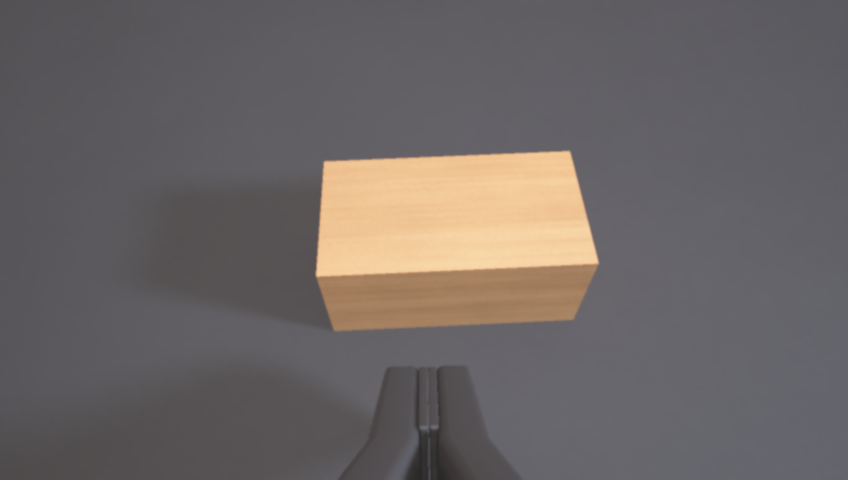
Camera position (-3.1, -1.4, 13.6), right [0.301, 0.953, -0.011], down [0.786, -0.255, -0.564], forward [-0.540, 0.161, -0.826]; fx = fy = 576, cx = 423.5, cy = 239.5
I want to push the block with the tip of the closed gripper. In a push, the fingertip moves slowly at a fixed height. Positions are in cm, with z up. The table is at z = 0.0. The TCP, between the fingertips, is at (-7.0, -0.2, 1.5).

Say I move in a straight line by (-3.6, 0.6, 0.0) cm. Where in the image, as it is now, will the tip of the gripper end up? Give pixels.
(408, 260)

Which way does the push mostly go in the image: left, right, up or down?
up

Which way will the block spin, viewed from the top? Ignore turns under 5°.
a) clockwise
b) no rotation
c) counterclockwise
a

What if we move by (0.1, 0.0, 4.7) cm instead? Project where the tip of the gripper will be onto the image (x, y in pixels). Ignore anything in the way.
(428, 301)

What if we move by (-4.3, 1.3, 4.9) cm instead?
(421, 79)

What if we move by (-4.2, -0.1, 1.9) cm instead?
(365, 201)
